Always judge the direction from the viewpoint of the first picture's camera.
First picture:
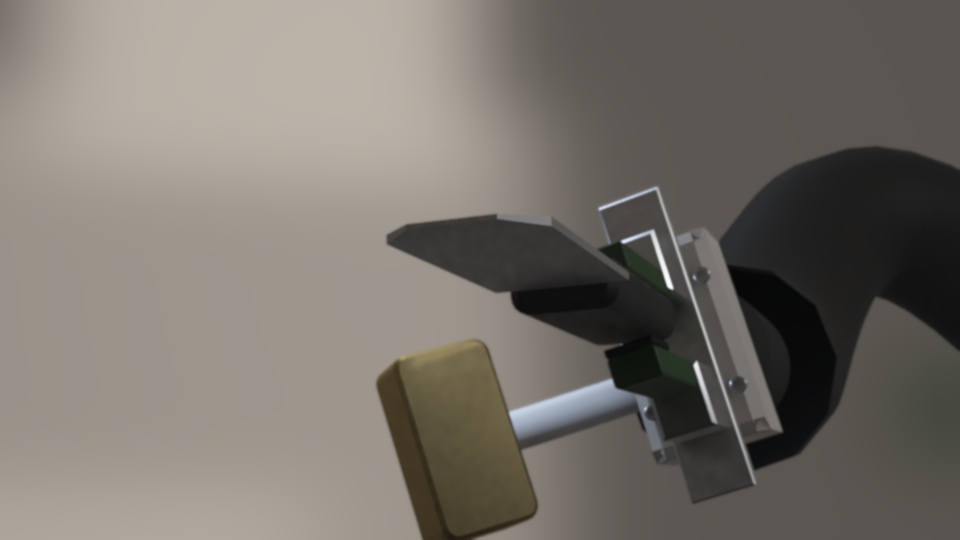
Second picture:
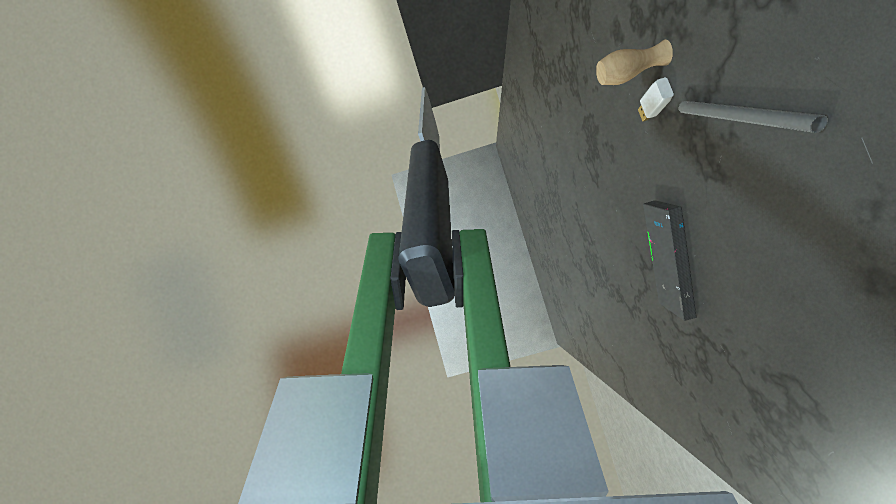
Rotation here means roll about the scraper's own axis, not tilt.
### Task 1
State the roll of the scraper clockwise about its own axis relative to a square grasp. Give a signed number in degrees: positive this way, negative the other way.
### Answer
14
